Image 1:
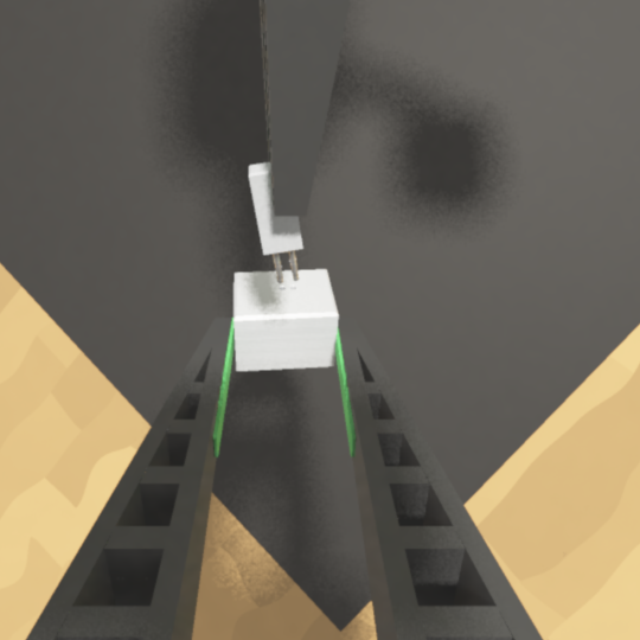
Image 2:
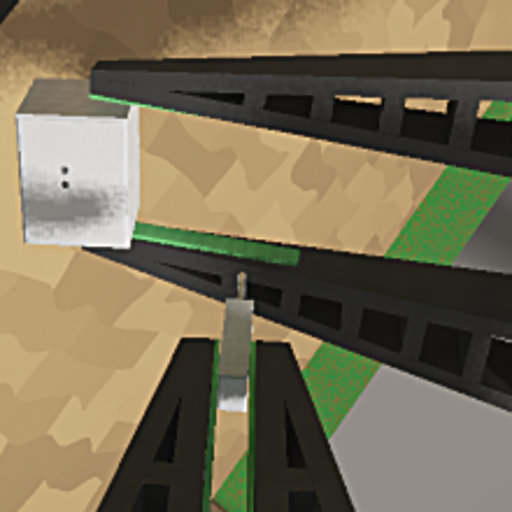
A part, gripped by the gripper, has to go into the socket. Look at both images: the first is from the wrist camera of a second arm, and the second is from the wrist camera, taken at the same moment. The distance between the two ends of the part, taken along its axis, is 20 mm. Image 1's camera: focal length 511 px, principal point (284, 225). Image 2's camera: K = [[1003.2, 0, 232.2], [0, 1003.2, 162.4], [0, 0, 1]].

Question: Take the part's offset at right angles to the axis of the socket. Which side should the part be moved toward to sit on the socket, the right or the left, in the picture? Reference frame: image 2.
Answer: left
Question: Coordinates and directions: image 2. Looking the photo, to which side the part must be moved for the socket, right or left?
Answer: Left
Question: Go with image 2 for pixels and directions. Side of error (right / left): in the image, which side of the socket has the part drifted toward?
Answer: Right
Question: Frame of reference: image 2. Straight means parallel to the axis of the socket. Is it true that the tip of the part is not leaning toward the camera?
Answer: No
